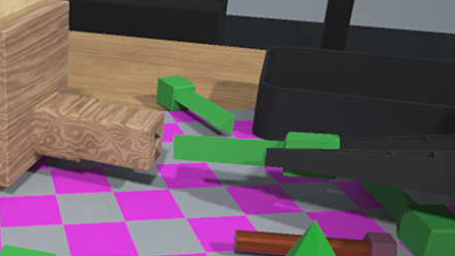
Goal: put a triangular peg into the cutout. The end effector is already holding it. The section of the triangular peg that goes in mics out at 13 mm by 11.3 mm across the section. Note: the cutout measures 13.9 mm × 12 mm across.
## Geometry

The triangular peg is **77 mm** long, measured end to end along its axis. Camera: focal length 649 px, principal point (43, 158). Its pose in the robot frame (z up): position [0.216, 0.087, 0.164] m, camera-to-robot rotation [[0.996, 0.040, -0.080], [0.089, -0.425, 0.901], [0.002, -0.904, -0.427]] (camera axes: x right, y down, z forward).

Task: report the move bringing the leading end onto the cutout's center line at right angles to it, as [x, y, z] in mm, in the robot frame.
[0.0, -0.1, 0.0]

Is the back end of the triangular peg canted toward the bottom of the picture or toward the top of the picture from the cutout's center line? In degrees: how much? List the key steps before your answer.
Leading end at (175, 145)
30 mm back along its center line: (235, 149)
If it were straight, that would be at (234, 155)
The difference has a component of 6.4 px toward the top of the picture
At about 2.02 px/mm, that's 6.4 / 2.02 = 3.2 mm
Its back end leans asin(3.2 / 30) = 6° that way, so its leading end points toward the bottom of the picture
Final answer: 6° up

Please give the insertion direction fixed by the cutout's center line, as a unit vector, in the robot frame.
[-0.94, 0.34, 0.00]
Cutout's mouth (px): (156, 142)
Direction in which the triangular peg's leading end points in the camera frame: [-0.92, -0.08, 0.40]
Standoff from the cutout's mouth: 10.1 mm
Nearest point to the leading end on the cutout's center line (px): (175, 145)
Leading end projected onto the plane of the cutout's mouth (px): (156, 141)
